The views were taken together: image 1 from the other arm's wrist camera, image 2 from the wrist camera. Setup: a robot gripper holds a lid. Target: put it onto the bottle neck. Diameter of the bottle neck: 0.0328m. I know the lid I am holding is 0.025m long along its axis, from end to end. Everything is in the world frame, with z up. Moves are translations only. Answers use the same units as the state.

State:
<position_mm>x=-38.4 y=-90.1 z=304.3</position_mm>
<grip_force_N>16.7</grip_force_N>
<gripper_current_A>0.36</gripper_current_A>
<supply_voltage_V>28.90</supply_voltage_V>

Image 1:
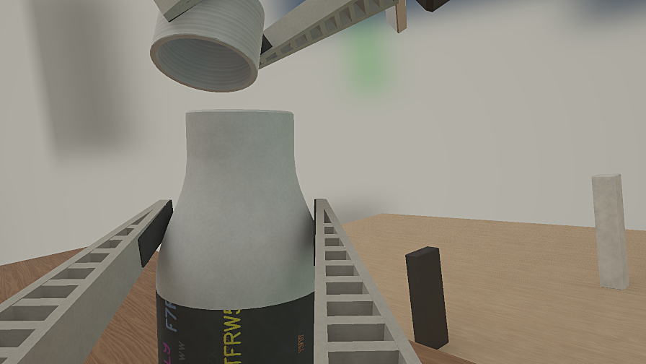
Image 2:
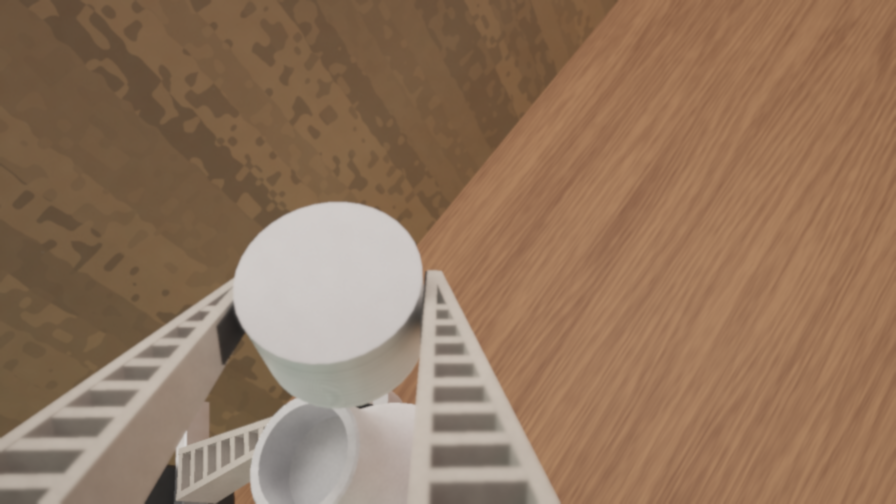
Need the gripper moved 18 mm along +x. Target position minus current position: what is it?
x=18.0 y=0.0 z=0.0
